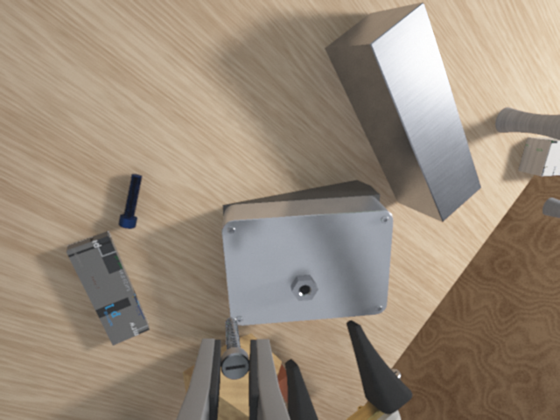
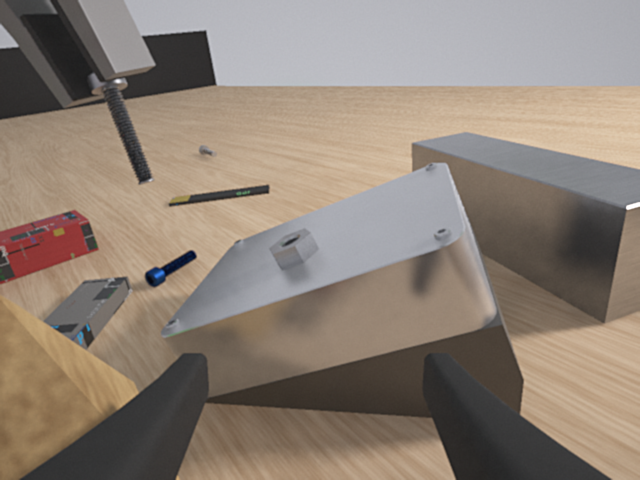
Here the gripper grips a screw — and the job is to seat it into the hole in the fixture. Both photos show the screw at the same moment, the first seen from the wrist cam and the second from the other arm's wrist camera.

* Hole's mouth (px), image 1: [305, 290]
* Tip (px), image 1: [231, 322]
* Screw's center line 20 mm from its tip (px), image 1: [233, 343]
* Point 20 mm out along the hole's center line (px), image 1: [310, 311]
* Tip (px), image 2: [146, 182]
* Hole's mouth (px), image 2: [289, 240]
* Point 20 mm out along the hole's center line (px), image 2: [260, 185]
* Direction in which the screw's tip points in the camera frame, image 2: [0.31, 0.94, 0.17]
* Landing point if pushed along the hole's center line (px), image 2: [199, 266]
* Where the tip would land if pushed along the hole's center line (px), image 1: [233, 283]
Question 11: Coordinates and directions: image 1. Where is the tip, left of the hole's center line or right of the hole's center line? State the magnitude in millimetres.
40.8 mm left
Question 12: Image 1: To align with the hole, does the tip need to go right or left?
Right
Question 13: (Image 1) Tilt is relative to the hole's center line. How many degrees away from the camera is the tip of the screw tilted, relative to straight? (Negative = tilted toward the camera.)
10°
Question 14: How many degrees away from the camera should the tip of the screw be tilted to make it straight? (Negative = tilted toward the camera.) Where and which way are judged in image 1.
-10°
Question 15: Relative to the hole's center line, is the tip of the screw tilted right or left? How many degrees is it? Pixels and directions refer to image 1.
6 degrees left
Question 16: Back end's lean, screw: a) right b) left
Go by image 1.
a
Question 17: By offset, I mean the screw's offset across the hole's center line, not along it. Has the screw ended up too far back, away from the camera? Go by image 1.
No
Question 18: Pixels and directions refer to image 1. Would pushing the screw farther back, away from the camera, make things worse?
No
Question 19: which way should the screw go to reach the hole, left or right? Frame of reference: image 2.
right
